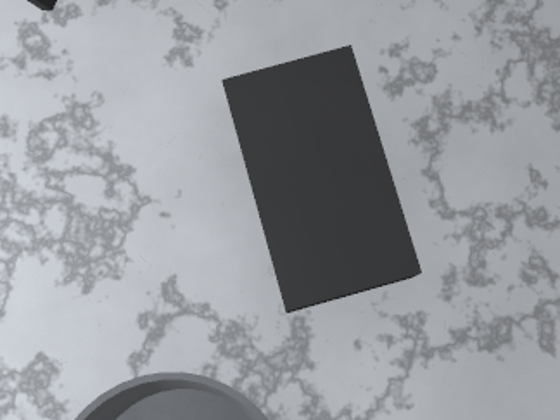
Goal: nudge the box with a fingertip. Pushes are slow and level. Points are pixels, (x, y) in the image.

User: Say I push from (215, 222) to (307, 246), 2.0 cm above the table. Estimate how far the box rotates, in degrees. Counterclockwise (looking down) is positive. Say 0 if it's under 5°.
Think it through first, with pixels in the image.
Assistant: In the image, it goes mostly right.
The center of mass is at (318, 180).
The push's line passes below the center of mass.
Pushing right, below the center of mass, turns it counterclockwise.
Answer: 22
